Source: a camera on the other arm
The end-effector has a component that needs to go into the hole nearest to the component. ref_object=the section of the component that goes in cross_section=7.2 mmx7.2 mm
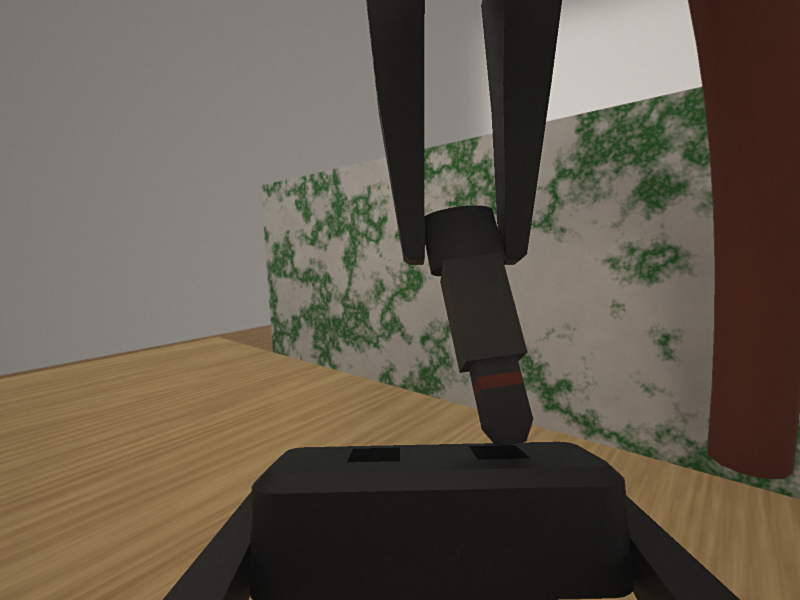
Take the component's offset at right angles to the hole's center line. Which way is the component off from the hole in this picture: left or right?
right
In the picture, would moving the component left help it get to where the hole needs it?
Yes
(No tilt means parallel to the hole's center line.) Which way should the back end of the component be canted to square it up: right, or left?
It should be canted right.
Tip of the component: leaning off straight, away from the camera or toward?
Toward
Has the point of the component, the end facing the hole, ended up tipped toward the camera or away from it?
Toward the camera
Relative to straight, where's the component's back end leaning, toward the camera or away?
It's leaning away from the camera.
